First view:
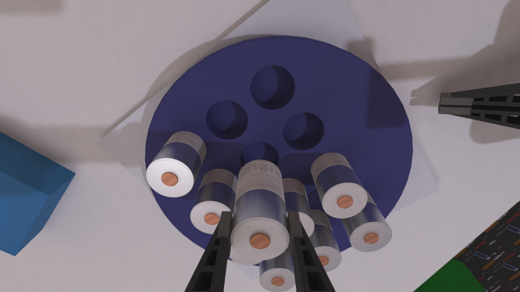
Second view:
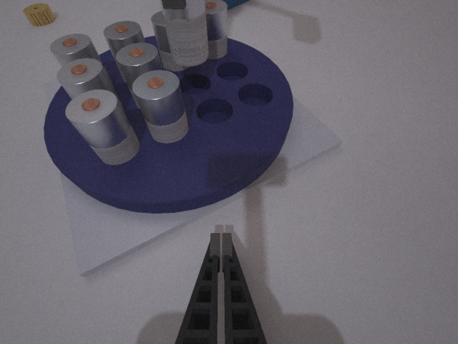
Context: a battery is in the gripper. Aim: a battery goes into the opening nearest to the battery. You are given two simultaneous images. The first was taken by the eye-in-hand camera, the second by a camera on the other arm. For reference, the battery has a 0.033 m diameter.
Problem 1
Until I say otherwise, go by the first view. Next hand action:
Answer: It's lined up and straight, so slide it straight in.
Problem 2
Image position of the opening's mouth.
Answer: (259,159)
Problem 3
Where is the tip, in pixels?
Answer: (259,178)
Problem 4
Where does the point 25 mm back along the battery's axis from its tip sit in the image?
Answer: (259,198)
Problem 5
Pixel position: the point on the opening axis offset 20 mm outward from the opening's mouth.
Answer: (259,172)
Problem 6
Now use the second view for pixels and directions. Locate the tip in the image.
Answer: (190,56)
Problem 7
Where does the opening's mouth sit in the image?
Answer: (194,84)
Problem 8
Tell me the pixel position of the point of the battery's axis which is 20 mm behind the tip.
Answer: (187,32)
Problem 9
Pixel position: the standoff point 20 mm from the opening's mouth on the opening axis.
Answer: (191,65)
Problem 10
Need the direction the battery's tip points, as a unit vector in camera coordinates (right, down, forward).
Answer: [0.02, 0.53, 0.85]
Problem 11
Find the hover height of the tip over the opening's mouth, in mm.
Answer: 29.0
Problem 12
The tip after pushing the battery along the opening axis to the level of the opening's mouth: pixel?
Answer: (194,84)
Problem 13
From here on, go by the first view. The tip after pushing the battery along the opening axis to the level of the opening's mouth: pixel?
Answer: (260,159)
